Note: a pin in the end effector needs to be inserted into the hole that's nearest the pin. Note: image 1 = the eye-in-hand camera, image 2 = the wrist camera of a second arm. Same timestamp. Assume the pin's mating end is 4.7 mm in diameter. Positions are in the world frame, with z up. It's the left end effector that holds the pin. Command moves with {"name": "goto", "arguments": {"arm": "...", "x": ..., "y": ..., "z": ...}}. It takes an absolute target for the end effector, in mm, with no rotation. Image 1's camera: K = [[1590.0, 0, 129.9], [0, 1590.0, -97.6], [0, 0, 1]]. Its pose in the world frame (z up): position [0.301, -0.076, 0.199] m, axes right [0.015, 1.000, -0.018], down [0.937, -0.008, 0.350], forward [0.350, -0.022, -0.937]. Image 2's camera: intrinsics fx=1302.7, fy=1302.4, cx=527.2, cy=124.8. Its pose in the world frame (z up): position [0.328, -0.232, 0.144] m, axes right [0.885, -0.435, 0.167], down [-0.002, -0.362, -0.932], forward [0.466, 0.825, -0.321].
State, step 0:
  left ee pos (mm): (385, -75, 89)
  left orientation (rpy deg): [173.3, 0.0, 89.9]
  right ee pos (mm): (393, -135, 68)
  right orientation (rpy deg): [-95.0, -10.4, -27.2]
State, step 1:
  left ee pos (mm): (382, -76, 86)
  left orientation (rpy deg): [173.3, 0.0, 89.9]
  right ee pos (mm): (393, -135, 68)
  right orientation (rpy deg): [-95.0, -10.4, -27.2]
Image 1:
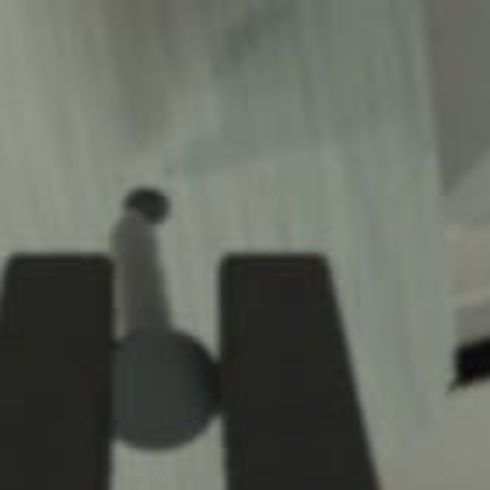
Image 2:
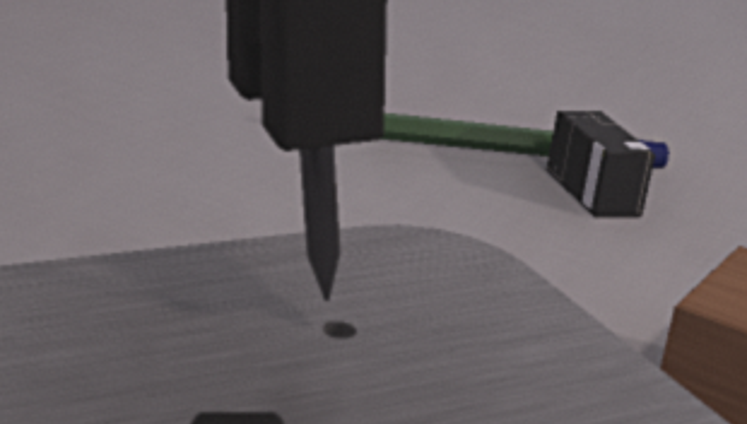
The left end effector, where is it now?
(382, -76, 86)
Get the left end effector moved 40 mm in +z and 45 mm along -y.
{"name": "goto", "arguments": {"arm": "left", "x": 382, "y": -121, "z": 126}}
